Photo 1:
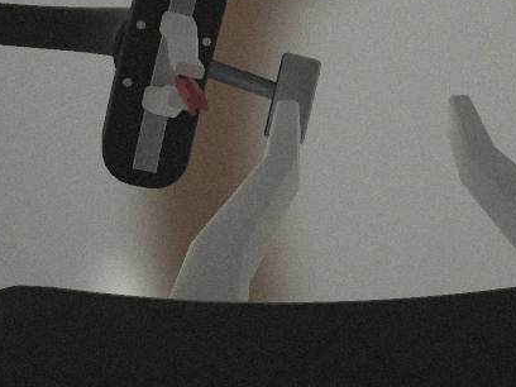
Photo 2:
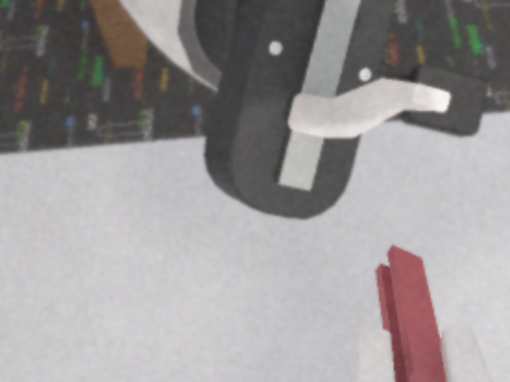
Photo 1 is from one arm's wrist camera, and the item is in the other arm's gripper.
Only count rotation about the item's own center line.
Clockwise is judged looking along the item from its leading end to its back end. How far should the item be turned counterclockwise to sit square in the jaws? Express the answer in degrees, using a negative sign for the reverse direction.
-29
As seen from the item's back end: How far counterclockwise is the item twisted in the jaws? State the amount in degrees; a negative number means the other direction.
-29
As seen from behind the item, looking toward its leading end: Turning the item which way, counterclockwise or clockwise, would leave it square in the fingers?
counterclockwise
